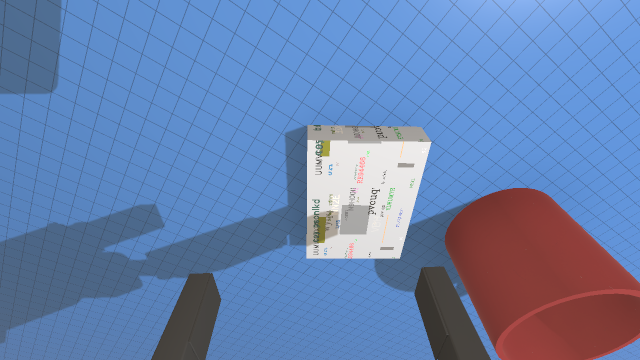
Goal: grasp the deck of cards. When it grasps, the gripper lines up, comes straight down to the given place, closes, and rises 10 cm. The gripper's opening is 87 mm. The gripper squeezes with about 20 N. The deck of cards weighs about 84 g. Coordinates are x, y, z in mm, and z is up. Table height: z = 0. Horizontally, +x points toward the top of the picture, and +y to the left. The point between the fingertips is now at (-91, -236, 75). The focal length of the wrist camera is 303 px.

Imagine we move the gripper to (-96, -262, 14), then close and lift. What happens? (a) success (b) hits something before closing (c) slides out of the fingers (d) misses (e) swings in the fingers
a

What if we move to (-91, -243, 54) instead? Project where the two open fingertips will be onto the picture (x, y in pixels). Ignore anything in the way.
(242, 249) and (419, 244)

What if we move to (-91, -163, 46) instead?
(86, 240) and (258, 236)

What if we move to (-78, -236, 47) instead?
(226, 220) and (406, 216)

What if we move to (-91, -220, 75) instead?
(179, 287) and (380, 281)
